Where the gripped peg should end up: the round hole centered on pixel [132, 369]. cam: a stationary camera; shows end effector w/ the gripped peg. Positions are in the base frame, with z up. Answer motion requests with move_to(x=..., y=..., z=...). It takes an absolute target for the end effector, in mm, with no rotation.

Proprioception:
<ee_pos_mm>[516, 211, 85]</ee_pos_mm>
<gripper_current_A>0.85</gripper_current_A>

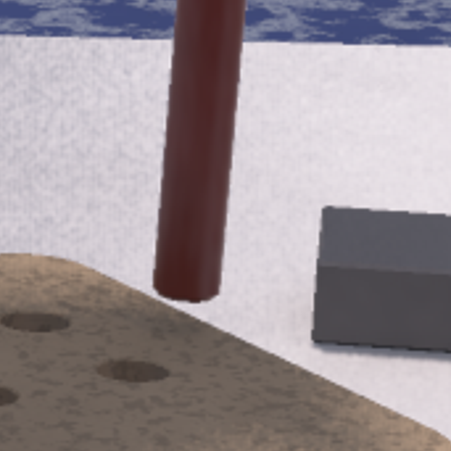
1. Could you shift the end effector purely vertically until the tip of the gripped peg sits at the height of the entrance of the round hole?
move_to(x=516, y=211, z=82)
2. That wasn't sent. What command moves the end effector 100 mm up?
move_to(x=516, y=211, z=185)
